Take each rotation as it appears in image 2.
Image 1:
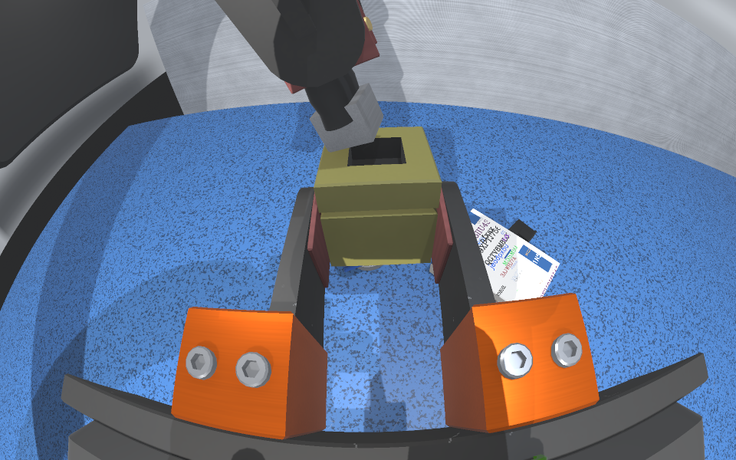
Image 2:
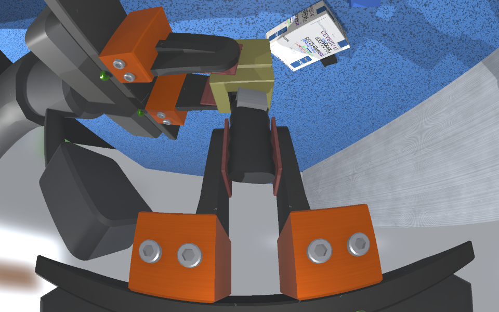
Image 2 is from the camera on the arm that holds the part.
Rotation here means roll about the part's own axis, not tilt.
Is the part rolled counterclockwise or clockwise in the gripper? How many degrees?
14 degrees clockwise
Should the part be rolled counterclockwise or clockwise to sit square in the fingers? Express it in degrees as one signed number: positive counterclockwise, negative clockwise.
14
